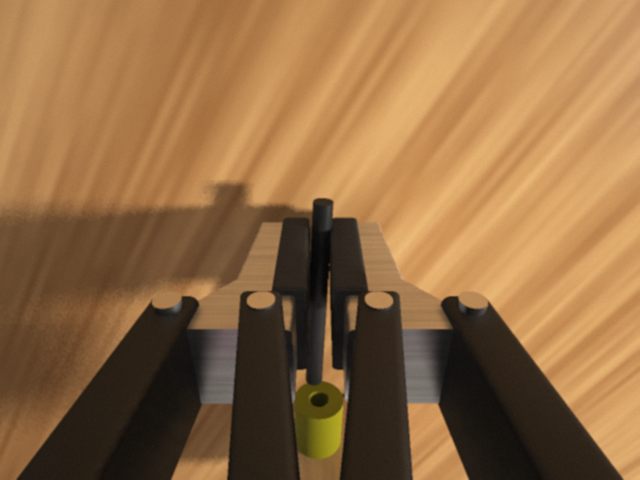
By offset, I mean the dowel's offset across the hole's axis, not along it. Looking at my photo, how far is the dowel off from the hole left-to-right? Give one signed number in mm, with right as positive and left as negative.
-1 mm

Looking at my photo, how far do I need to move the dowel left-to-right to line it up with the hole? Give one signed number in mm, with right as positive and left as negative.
+1 mm

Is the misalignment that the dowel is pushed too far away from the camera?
Yes

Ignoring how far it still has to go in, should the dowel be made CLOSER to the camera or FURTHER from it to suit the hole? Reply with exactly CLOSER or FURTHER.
CLOSER

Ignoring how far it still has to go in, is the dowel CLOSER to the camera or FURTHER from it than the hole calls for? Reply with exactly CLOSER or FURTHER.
FURTHER
